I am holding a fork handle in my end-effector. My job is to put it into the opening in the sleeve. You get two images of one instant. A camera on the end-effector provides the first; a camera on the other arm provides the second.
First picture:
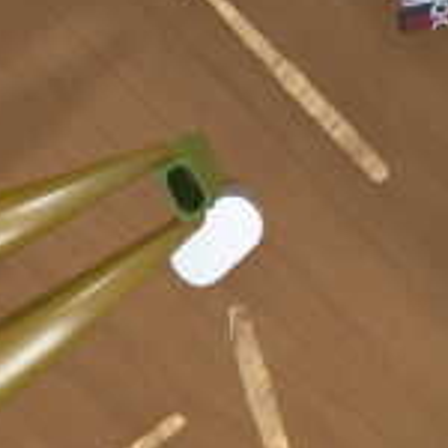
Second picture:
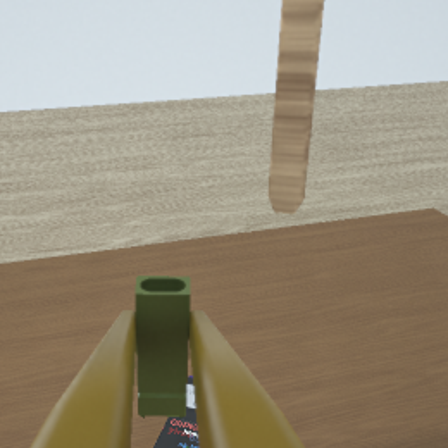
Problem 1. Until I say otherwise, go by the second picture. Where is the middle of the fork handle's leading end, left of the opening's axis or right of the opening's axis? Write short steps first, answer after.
Leading end at [284, 212], opening at [163, 285]
Gap along the axis ≈ 22.3 mm
Pushed straight in, it lands at [274, 286]
Its miss has a component of 111.7 px right
Scale that way ≈ 3.57 px/mm
Offset = 111.7 / 3.57 = 31.3 mm
Answer: right
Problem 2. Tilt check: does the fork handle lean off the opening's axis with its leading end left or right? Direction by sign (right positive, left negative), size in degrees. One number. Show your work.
Leading end at [284, 212]
30 mm back along its center line: [295, 87]
If it were straight, that would be at [300, 90]
The difference has a component of 4.0 px left
At about 4.38 px/mm, that's 4.0 / 4.38 = 0.9 mm
Its back end leans asin(0.9 / 30) = 2° that way, so its leading end points right
Answer: 2
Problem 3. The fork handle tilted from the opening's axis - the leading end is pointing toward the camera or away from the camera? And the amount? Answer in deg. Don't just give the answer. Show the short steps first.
Leading end at [284, 212]
30 mm back along its center line: [295, 87]
If it were straight, that would be at [300, 90]
The difference has a component of 4.3 px away from the camera
At about 1.06 px/mm, that's 4.3 / 1.06 = 4.1 mm
Its back end leans asin(4.1 / 30) = 8° that way, so its leading end points toward the camera
Answer: toward, 8°
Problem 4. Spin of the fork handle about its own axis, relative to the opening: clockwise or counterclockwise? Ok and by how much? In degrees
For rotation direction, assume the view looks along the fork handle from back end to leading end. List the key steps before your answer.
Across its leading end, its midline runs from [274, 210] to [295, 213]
Matched to the opening, that would run from [273, 212] to [295, 212]
So it's rolled about 25° clockwise
Answer: clockwise, 25°
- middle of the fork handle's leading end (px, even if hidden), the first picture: [236, 318]
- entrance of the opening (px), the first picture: [185, 189]
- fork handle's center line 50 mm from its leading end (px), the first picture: [254, 375]
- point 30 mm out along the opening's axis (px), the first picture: [175, 216]
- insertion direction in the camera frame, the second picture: [0.00, 0.82, 0.57]
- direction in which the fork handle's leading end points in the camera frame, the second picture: [0.02, 0.89, 0.45]
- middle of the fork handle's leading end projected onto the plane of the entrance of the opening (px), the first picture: [239, 292]
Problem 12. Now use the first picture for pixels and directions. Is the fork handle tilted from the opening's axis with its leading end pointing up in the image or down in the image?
down
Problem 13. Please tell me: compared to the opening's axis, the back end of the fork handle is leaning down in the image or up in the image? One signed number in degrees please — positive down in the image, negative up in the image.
-4
